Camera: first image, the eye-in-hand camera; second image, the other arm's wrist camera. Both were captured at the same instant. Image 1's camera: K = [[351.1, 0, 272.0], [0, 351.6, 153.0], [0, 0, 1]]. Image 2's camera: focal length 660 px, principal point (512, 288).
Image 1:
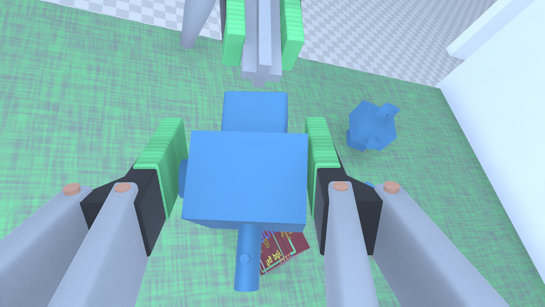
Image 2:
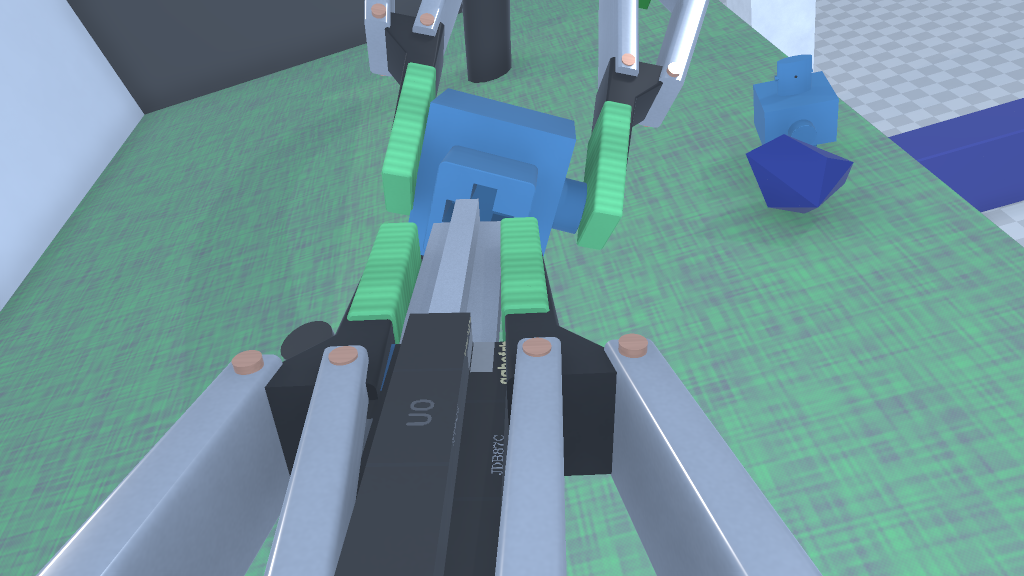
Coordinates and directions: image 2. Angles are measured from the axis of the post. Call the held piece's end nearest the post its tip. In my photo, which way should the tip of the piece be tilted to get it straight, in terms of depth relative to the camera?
Away from the camera
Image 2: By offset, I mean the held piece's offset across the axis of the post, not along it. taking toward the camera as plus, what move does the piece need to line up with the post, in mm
+2 mm
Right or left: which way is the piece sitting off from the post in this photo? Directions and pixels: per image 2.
right
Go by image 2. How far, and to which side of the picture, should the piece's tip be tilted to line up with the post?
4° to the right
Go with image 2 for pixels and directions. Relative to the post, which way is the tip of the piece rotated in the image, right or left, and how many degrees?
Left, 4 degrees
